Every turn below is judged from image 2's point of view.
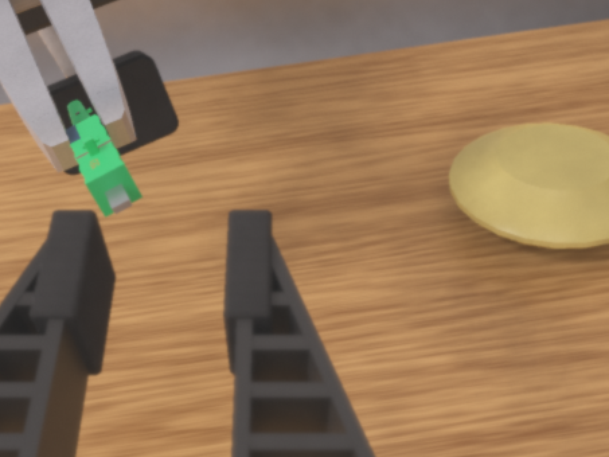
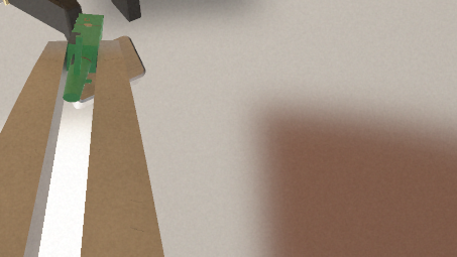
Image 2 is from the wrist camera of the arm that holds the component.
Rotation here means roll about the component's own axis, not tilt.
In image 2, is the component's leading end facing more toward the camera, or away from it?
Away

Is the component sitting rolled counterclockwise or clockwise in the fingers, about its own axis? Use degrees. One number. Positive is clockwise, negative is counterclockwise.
5.3
